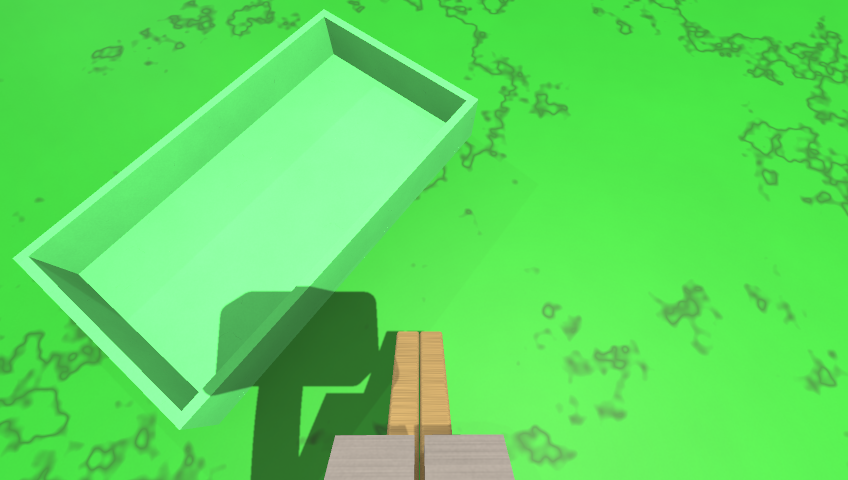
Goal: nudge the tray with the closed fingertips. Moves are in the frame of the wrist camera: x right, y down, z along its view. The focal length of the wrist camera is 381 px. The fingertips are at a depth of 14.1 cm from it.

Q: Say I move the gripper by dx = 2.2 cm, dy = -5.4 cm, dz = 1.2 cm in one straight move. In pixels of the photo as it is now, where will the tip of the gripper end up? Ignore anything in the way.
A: [475, 203]

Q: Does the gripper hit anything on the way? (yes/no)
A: no
